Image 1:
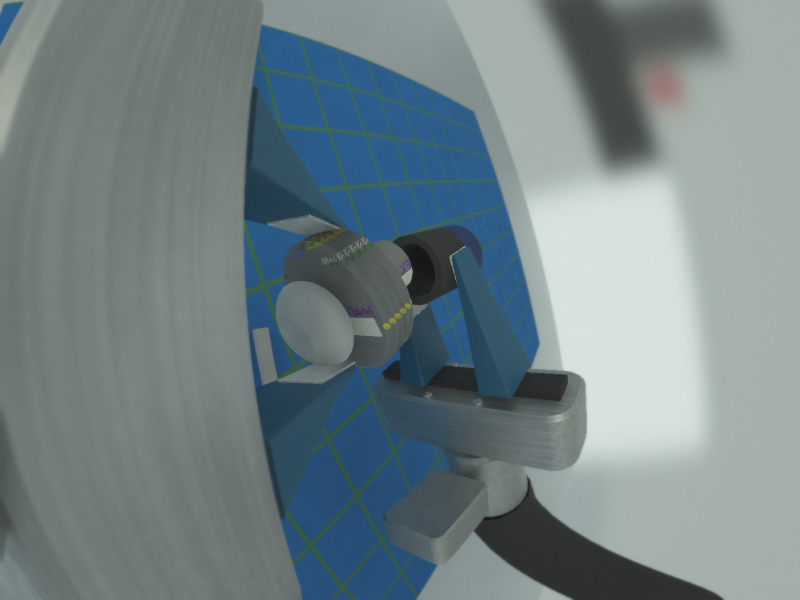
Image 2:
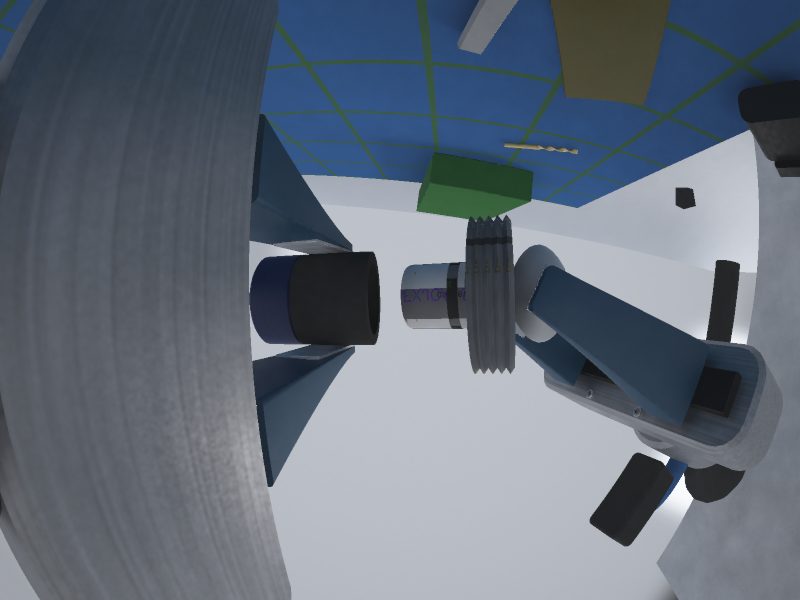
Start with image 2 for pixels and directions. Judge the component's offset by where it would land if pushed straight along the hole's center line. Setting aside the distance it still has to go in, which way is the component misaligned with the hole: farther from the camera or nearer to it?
Farther
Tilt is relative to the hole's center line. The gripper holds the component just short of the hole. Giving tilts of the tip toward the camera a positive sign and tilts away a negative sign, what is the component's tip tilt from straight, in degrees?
-15°
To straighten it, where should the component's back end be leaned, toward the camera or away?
It should be leaned away from the camera.
